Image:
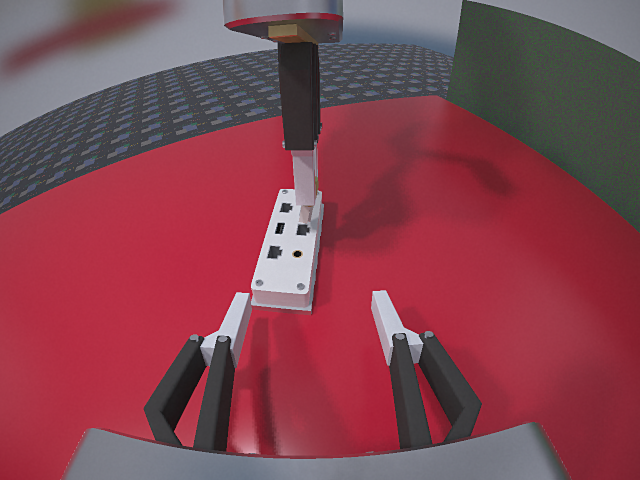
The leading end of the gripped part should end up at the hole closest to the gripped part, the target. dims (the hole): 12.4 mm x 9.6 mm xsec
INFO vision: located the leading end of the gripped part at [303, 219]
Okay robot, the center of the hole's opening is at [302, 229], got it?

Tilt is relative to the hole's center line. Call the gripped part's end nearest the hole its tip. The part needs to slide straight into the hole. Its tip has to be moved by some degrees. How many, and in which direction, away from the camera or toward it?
10.7 degrees, away from the camera.

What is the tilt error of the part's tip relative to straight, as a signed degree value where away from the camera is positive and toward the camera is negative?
-10.7°

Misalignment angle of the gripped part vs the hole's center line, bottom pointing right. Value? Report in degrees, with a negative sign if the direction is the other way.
-10.7

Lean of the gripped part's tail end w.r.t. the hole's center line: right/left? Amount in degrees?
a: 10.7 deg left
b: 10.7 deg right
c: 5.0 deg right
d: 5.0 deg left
b

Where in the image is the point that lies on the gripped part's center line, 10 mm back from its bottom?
[305, 207]

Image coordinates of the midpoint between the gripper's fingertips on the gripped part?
[307, 195]

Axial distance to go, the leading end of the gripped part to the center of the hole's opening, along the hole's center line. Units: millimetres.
11.2 mm

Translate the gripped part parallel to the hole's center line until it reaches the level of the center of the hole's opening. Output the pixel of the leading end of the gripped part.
[304, 229]

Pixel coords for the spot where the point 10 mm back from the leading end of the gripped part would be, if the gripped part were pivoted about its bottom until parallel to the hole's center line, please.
[303, 209]

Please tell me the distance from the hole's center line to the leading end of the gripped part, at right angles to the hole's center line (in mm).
1.5
